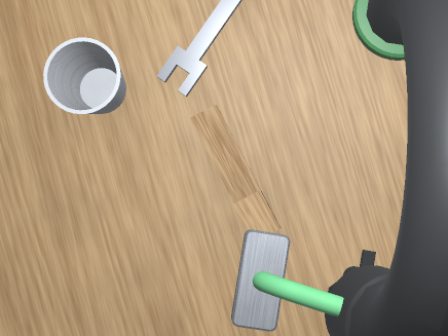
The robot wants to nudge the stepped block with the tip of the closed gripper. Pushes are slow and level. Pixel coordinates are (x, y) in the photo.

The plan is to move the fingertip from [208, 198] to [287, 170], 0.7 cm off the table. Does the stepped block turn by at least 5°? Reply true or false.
true
